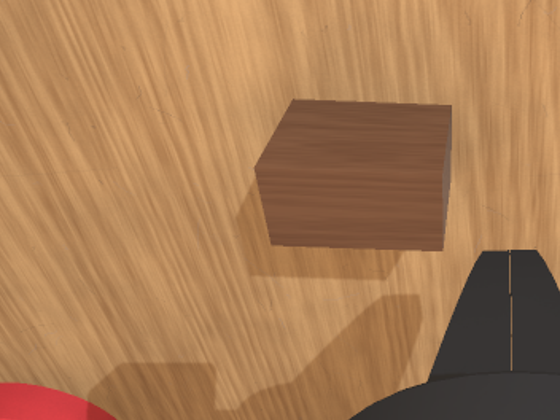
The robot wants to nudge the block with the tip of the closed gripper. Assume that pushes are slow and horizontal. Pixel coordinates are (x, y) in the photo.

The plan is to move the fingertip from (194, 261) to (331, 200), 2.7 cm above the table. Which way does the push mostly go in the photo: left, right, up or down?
right

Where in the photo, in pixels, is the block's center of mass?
(365, 172)

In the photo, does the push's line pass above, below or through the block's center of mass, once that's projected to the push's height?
Through it

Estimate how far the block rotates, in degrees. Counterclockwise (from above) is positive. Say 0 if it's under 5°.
0
